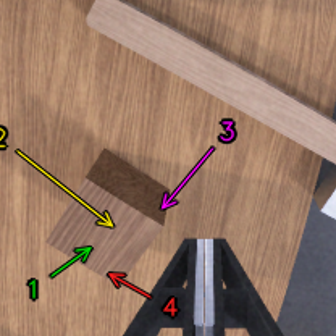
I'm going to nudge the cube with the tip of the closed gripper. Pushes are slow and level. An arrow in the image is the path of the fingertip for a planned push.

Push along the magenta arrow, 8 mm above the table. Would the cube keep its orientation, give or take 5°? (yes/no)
no
